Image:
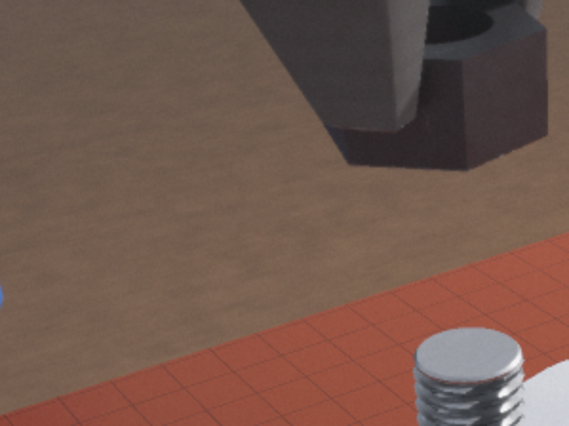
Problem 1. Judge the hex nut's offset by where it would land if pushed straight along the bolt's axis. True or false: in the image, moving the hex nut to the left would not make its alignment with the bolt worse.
False

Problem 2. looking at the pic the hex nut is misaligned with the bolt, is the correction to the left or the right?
to the right

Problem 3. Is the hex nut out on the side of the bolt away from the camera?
No

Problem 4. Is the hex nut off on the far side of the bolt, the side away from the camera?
No
